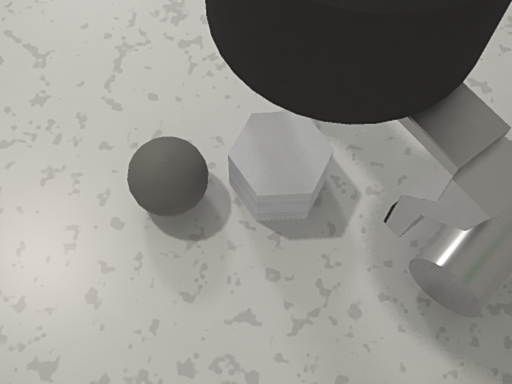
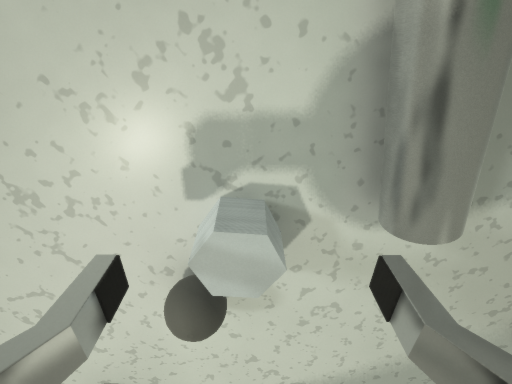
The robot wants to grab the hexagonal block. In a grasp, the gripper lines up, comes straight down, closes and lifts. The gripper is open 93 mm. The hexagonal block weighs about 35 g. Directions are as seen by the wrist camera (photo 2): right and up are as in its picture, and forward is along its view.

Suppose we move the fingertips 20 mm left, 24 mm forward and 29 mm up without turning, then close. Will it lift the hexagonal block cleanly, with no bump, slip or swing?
No

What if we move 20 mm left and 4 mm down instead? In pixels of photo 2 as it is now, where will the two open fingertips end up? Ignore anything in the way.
(72, 283) and (321, 283)

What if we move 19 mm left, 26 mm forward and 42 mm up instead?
(112, 165) and (309, 167)
